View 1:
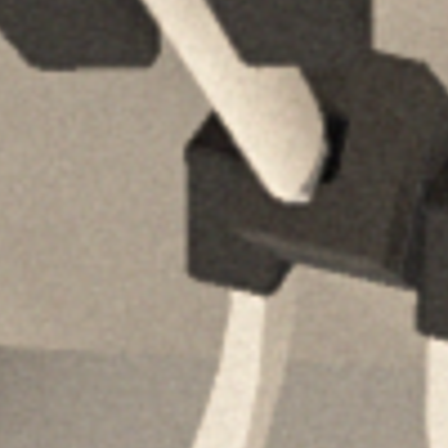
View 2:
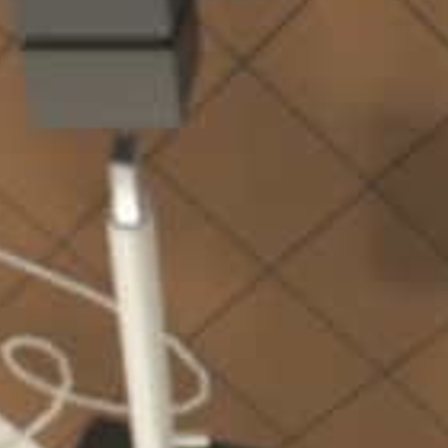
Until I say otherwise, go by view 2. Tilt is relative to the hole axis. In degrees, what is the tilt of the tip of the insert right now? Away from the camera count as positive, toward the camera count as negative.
-7.1°
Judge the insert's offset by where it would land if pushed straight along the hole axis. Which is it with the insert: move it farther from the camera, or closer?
Move it farther from the camera, 3 mm.
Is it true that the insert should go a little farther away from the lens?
Yes
